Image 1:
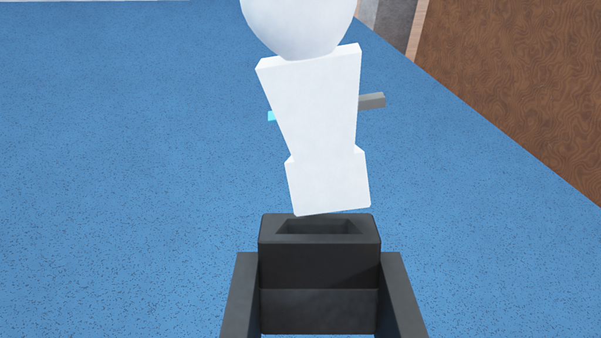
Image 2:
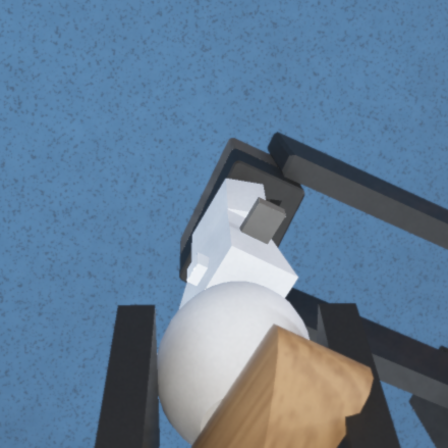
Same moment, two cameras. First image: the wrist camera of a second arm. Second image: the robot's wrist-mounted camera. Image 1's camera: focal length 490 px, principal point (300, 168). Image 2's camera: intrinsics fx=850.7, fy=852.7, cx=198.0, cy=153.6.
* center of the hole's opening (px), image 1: (318, 226)
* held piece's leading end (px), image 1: (332, 205)
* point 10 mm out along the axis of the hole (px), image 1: (318, 185)
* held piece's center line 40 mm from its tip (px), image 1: (304, 33)
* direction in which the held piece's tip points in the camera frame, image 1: [0.17, 0.91, 0.38]
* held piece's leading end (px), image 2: (224, 212)
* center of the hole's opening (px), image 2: (241, 236)
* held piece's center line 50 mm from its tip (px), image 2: (233, 375)
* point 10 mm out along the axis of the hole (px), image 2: (244, 252)
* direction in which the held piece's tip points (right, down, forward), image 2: [0.00, -0.38, 0.93]
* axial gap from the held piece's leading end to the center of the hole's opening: 2.8 mm
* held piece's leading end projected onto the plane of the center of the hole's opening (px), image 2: (223, 208)
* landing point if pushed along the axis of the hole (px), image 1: (332, 216)
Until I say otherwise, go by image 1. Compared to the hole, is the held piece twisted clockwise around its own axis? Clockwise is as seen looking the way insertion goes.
yes
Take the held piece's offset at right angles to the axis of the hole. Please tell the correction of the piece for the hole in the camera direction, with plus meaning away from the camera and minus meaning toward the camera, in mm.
-5.7 mm
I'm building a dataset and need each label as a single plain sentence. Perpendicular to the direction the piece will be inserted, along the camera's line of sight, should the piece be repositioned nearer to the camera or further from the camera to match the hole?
It should be repositioned nearer to the camera.
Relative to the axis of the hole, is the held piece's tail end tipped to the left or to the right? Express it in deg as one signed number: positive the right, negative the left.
-9.3
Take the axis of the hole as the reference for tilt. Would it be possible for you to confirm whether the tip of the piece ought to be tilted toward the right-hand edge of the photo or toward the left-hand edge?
It ought to be tilted toward the left-hand edge.
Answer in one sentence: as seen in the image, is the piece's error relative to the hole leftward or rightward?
Its error is rightward.
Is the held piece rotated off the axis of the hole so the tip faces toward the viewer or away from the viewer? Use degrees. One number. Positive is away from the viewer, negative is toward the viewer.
4.3
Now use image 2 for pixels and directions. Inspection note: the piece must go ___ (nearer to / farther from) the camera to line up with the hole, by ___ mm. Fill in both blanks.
Farther from, 6.0 mm
